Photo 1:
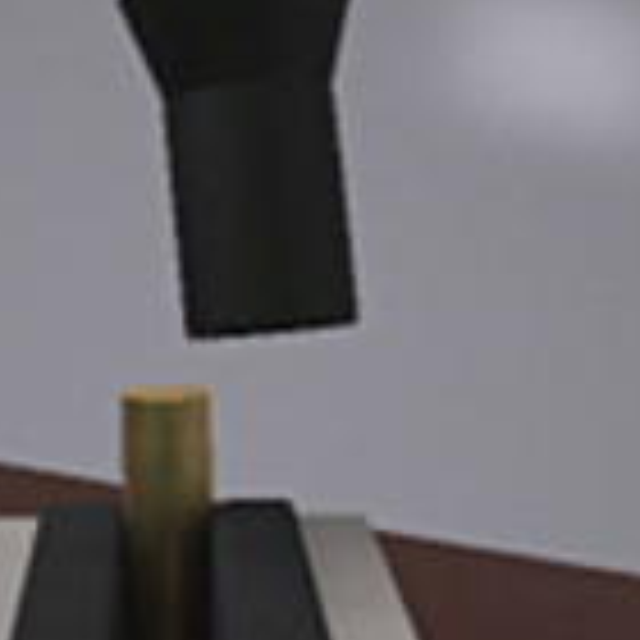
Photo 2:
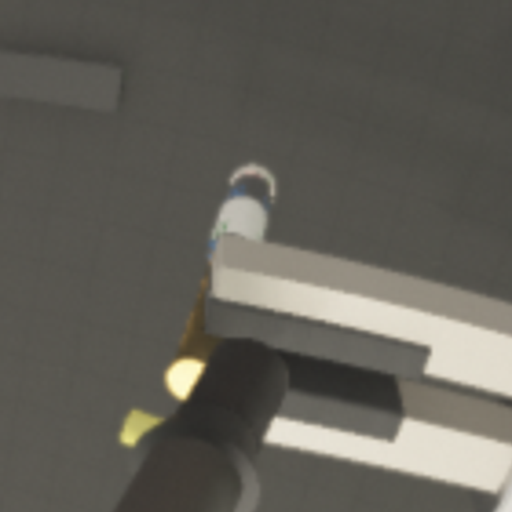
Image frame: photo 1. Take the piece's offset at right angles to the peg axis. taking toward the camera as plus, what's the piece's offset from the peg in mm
+9.1 mm
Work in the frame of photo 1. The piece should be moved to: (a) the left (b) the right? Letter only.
a
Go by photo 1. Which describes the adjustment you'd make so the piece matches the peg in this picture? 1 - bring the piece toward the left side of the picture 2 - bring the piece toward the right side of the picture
1
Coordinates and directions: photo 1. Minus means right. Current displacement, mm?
-9.3 mm
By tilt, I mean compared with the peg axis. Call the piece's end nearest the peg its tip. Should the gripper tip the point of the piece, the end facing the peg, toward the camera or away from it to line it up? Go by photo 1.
Away from it
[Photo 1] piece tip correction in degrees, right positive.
-5
